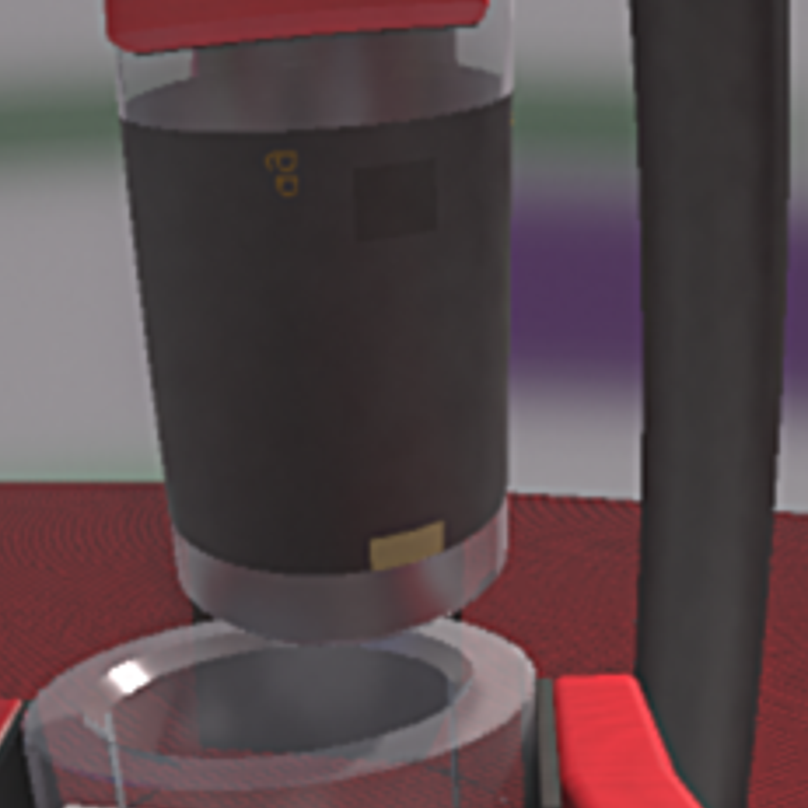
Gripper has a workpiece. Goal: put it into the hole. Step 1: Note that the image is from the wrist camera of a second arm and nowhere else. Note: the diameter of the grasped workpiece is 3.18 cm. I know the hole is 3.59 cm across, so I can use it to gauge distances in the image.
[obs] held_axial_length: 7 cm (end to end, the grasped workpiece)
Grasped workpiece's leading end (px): [342, 564]
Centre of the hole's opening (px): [276, 681]
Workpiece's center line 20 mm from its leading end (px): [330, 376]
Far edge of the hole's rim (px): [276, 631]
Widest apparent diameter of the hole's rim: 354 px
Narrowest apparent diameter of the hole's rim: 115 px
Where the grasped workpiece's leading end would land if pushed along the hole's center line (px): [351, 678]
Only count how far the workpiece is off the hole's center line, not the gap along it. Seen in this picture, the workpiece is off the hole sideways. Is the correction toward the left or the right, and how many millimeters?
Toward the left, 7.5 mm
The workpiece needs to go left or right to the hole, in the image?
Left
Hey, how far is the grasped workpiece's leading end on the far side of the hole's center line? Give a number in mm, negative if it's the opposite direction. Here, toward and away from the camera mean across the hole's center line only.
-1.2
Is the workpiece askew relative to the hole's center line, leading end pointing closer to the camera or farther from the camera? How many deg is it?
17° farther
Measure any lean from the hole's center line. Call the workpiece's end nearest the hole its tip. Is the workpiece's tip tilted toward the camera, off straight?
No.
